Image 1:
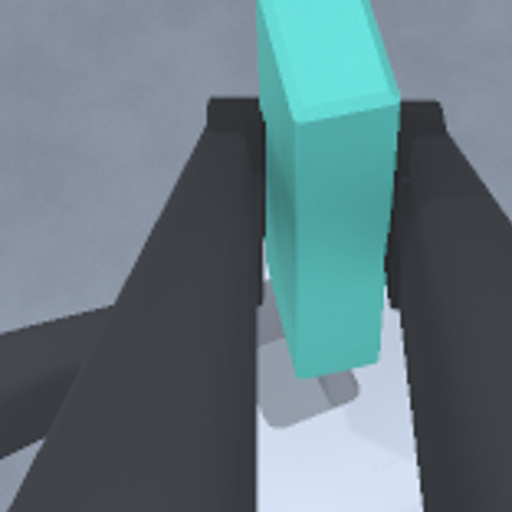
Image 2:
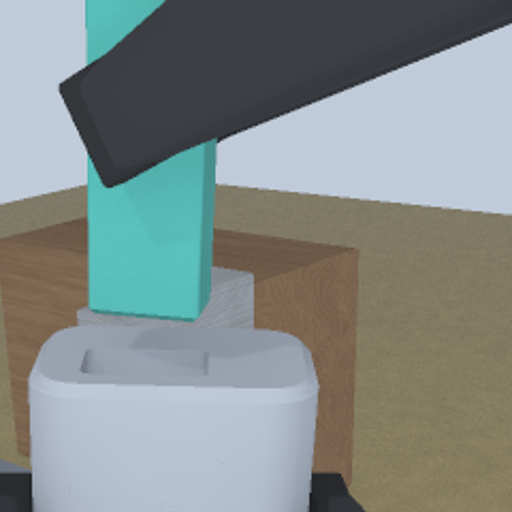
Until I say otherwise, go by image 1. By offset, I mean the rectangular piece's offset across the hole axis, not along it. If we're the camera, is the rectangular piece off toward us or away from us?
away from us
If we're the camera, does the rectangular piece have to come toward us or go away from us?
toward us
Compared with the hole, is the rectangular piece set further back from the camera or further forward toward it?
Further back
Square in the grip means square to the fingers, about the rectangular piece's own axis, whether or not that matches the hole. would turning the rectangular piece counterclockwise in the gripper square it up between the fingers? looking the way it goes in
no
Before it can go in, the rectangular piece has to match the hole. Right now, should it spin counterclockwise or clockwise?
counterclockwise
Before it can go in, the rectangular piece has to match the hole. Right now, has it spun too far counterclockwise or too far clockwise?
clockwise
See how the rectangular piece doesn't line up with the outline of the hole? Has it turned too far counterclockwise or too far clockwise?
clockwise
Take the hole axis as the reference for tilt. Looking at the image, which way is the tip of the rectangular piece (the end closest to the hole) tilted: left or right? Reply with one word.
right
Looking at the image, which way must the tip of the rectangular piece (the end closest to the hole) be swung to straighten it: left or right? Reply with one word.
left
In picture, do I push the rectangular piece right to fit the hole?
No
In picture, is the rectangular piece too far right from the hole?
Yes
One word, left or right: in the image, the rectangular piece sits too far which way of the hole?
right
